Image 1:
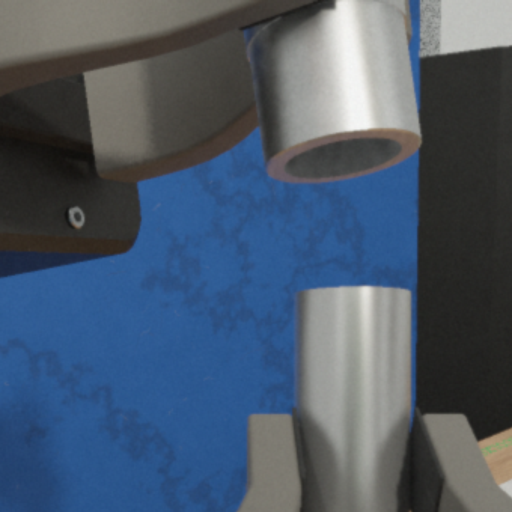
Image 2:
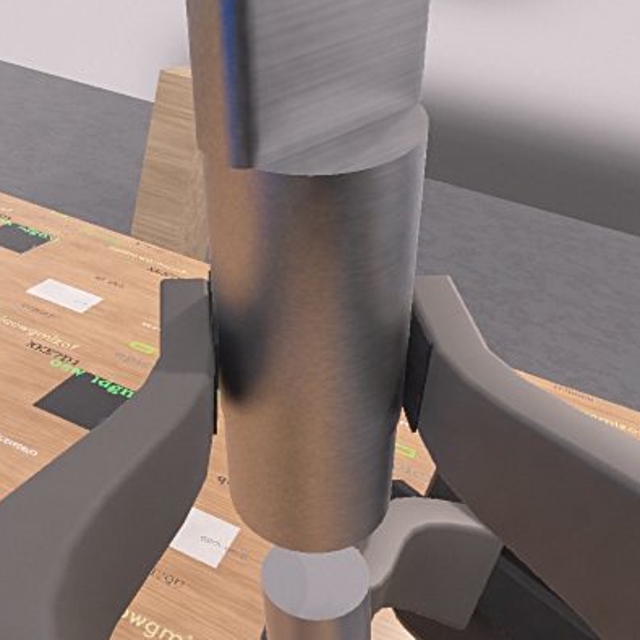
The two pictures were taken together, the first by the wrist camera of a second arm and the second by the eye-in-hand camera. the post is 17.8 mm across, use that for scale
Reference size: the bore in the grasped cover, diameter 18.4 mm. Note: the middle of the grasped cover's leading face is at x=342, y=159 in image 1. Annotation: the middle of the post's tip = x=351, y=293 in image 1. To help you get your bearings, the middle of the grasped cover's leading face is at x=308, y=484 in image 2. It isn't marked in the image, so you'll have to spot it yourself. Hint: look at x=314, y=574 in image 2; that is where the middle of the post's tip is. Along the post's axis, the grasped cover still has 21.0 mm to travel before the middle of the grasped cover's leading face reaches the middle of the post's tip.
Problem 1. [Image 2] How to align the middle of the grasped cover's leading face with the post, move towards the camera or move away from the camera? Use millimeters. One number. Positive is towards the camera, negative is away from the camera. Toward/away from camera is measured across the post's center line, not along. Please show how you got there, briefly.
Image 2: leading end at x=308, y=484, post at x=314, y=574
Image 1: leading end at x=342, y=159, post at x=351, y=293
Let g be the gap along the axis, d the offset away from image 2's camera, and s the offset to the right in image 2
s ≈ -0.1 mm
In image 2 it looks 12.6 mm out along the axis: 0.66 g + 0.75 d = 12.6
In image 1 it looks 20.8 mm out along the axis: 0.99 g + 0.05 d + 0.09 s = 20.8
Solving: g = 21.1 mm, d = -1.8 mm
Answer: -1.8

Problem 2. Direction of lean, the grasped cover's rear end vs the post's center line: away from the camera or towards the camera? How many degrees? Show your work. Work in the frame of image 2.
If it were straight, the grasped cover would be seen about 47° from end-on
It's seen about 39° from end-on
Its rear end leans 47 - 39 = 8° towards the camera, so its leading end points away from the camera
Answer: towards, 8 deg

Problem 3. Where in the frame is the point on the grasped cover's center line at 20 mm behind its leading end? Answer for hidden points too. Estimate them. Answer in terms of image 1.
x=324, y=34

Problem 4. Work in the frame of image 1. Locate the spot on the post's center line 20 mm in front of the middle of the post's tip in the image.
x=351, y=163

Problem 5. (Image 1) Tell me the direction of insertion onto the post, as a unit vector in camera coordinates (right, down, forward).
[0.00, 1.00, 0.01]

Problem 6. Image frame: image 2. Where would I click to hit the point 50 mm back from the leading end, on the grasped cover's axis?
x=310, y=208

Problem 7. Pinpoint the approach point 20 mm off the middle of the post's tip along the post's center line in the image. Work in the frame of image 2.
x=308, y=481

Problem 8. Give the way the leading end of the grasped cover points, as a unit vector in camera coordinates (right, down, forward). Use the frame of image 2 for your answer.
[0.09, 0.83, 0.55]

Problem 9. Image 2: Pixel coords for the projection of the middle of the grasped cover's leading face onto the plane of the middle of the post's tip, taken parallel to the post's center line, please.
x=314, y=582

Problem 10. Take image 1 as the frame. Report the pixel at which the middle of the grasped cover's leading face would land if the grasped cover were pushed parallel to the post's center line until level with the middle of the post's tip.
x=342, y=294
